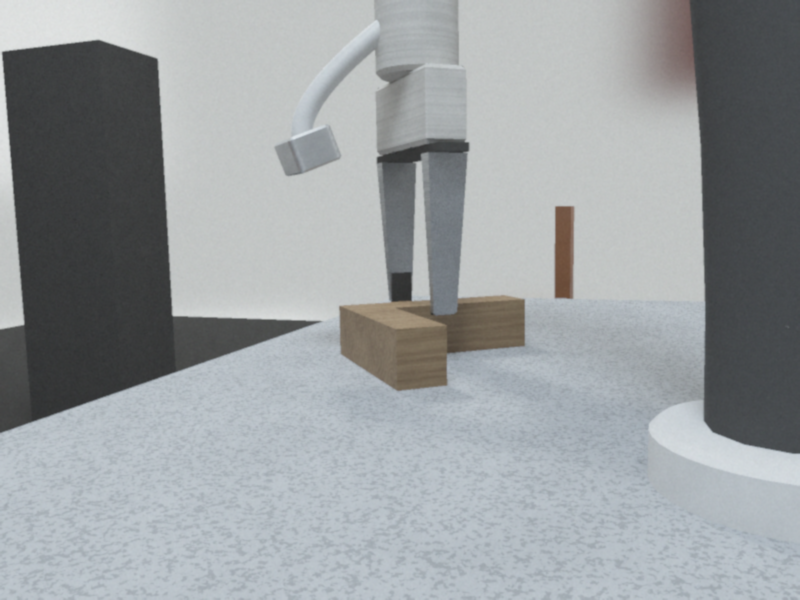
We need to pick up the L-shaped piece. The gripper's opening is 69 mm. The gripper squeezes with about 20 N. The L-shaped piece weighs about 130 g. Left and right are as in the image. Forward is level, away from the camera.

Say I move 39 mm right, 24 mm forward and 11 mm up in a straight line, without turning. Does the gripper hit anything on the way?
No.
